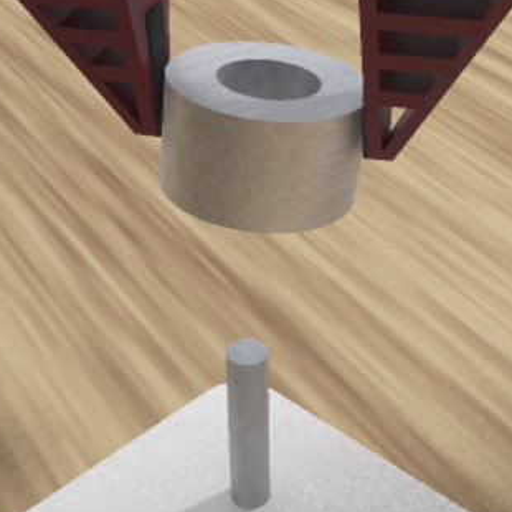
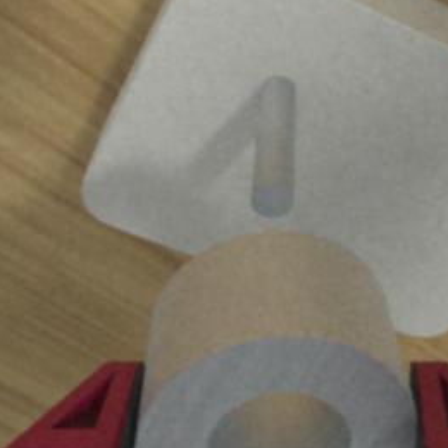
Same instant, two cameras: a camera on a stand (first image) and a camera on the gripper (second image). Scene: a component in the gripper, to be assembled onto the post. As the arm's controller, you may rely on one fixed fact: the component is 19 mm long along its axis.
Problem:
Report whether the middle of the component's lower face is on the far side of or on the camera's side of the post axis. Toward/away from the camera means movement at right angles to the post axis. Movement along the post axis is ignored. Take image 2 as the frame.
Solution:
camera's side
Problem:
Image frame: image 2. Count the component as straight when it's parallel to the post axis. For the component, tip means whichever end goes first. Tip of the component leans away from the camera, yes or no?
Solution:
Yes
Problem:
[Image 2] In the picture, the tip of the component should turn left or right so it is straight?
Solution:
right
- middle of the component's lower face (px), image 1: [257, 185]
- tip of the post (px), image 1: [246, 351]
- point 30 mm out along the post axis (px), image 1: [243, 211]
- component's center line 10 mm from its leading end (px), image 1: [263, 131]
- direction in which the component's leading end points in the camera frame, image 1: [-0.10, 0.85, 0.51]
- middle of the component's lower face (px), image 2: [271, 328]
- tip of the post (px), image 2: [272, 201]
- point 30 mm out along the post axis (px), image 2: [265, 338]
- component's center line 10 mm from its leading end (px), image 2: [275, 385]
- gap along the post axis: 3.25 cm
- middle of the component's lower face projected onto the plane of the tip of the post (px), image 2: [277, 180]
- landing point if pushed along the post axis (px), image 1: [260, 337]
